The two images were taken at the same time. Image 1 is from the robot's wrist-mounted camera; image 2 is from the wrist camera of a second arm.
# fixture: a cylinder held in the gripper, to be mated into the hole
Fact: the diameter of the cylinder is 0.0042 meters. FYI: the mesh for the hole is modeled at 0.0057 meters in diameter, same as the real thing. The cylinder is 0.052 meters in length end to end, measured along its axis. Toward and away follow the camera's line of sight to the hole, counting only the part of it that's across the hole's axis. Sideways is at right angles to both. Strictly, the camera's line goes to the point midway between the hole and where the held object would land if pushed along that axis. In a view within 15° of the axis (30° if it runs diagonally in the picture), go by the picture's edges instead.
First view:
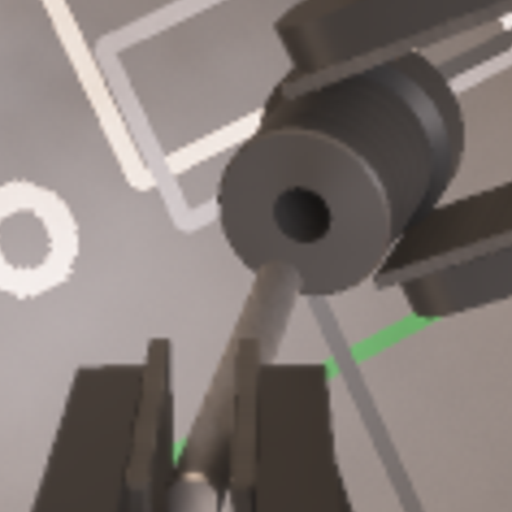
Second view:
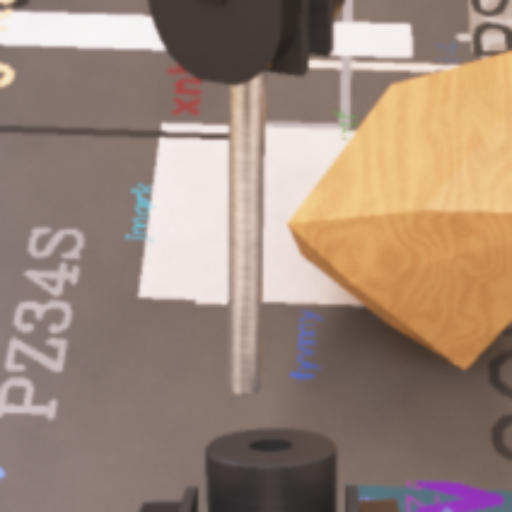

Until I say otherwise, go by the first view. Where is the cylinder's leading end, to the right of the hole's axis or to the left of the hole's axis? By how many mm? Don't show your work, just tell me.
2 mm right
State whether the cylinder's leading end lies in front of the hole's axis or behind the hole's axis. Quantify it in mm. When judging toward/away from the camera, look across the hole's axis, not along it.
3 mm behind
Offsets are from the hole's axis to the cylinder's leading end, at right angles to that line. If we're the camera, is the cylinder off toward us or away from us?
away from us
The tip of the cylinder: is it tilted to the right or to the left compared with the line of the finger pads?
right
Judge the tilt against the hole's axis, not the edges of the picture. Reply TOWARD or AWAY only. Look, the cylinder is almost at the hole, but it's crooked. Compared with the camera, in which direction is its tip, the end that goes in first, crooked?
AWAY
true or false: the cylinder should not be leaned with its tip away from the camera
true
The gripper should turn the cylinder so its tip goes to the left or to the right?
So the tip goes to the right.
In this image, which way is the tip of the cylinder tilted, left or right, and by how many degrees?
Left, 5 degrees
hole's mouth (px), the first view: (302, 215)
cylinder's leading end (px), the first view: (278, 281)
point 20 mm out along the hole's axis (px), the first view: (230, 307)
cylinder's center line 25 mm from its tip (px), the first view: (243, 372)
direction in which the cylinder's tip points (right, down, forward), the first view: [0.11, -0.31, 0.94]
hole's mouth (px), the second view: (270, 445)
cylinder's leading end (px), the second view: (244, 389)
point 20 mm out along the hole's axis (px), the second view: (267, 289)
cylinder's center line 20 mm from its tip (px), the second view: (246, 239)
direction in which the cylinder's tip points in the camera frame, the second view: [-0.03, 0.82, 0.56]
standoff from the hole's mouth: 7 mm
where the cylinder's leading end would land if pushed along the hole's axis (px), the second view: (246, 442)
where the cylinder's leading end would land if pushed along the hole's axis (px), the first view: (302, 250)
